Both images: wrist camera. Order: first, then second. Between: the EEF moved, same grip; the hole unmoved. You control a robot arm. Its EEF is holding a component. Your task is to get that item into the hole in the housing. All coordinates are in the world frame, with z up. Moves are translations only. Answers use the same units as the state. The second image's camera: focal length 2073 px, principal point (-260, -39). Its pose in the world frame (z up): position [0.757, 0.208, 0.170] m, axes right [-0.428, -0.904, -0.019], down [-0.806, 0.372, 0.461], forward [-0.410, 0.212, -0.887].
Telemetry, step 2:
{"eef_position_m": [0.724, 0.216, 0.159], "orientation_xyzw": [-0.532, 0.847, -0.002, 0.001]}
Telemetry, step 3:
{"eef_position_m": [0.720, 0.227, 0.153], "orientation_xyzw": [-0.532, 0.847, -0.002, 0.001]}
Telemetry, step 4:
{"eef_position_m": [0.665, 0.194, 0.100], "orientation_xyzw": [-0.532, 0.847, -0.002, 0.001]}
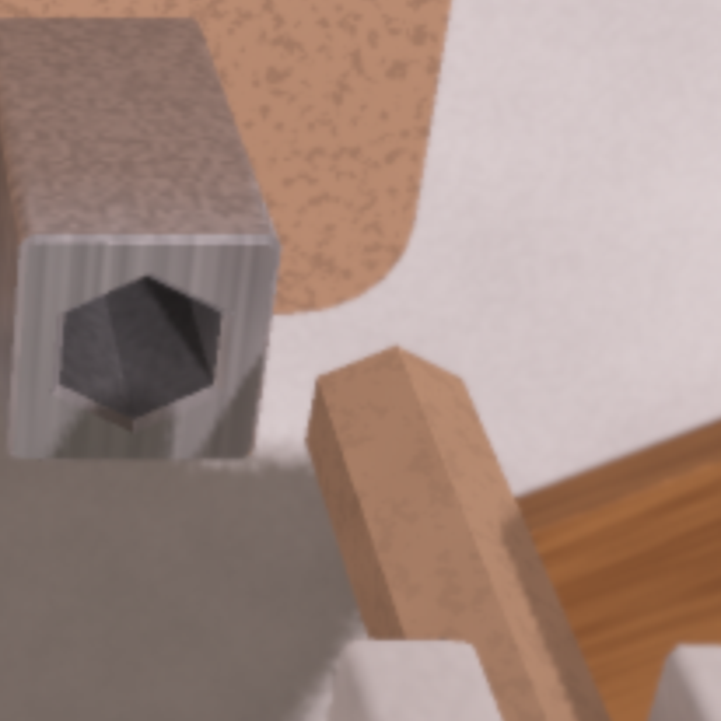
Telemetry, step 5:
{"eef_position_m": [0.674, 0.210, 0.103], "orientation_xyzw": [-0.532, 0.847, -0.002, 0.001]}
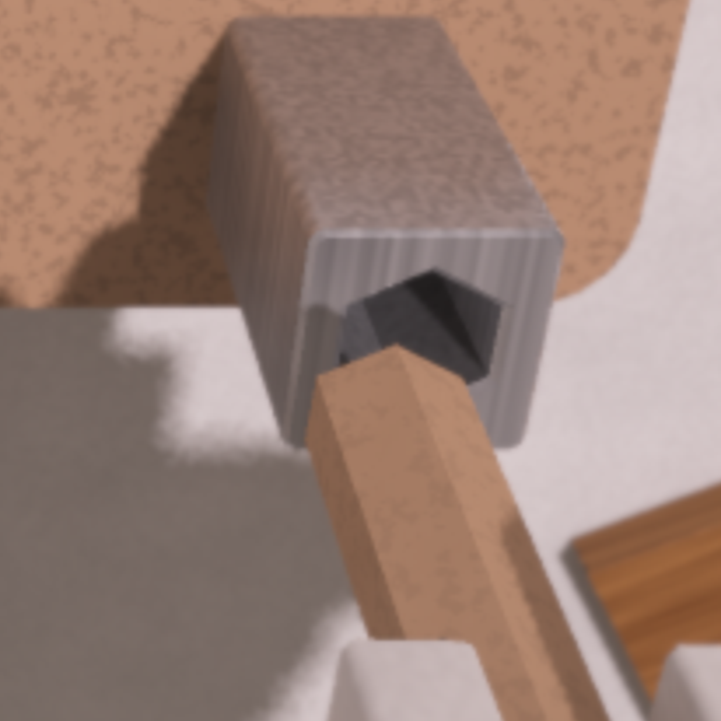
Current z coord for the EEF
0.103 m
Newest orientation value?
[-0.532, 0.847, -0.002, 0.001]
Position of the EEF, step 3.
[0.720, 0.227, 0.153]
